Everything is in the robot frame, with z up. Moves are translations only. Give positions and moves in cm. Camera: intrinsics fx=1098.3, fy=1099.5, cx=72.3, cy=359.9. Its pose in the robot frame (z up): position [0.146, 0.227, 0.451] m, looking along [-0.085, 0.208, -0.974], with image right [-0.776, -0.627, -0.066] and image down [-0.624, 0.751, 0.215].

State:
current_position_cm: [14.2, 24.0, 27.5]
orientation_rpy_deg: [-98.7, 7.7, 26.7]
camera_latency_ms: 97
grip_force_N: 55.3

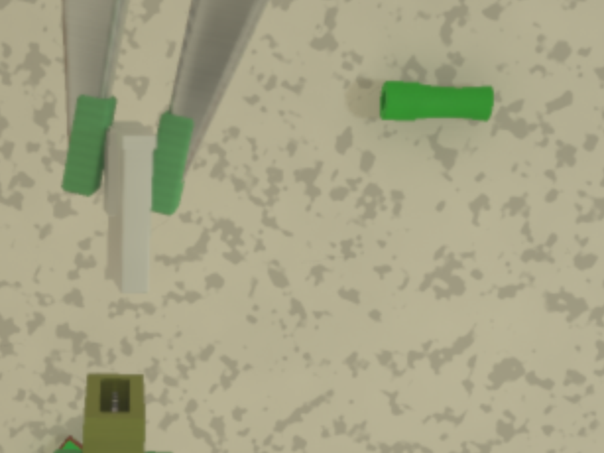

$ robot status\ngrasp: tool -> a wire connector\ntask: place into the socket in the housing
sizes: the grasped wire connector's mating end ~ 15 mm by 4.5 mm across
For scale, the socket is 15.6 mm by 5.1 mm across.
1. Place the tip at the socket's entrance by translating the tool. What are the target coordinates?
[13.1, 25.7, 27.2]

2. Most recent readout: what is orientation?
[-98.7, 7.7, 26.7]
